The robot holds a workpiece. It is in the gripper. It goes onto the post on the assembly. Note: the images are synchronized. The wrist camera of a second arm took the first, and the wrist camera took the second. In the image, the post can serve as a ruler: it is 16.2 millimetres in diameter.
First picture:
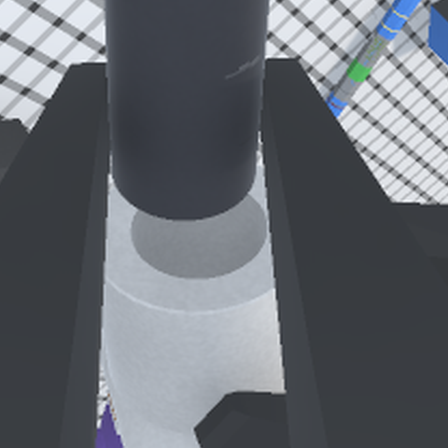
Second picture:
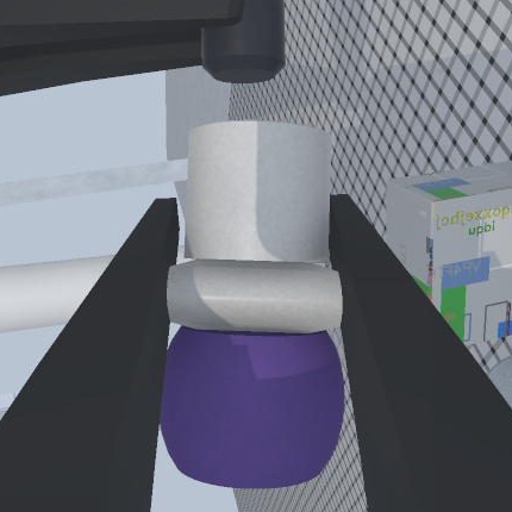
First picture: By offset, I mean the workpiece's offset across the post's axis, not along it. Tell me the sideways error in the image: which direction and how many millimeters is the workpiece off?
Right, 2 mm
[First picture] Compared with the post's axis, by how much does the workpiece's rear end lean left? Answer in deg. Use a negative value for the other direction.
-4
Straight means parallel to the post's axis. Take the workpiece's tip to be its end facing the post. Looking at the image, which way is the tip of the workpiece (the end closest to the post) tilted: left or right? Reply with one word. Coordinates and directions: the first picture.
left
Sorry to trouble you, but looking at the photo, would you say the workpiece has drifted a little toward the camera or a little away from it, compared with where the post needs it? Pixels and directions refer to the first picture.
away
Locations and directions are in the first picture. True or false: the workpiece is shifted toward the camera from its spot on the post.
False
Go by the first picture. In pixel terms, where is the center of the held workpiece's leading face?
[199, 227]
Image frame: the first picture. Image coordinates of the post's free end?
[183, 179]
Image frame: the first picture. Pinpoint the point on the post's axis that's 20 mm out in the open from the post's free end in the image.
[181, 291]
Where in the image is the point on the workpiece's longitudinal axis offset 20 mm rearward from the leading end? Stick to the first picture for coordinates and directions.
[205, 332]
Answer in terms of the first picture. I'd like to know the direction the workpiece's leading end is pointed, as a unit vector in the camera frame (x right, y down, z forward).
[-0.05, -0.77, -0.64]
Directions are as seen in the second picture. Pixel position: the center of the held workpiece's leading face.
[260, 135]
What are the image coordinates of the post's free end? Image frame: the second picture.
[244, 76]
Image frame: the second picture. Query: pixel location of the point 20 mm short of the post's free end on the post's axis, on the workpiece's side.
[246, 179]
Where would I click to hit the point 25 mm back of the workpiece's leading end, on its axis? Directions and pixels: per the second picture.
[255, 267]
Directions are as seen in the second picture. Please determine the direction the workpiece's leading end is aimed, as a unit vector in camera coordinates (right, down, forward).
[0.03, -1.00, 0.06]
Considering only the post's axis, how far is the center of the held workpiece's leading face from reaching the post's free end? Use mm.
12 mm
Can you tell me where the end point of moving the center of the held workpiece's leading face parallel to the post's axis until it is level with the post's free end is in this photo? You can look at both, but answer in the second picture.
[259, 72]
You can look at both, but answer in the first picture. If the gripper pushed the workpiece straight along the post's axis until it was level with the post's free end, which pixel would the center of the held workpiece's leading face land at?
[201, 157]
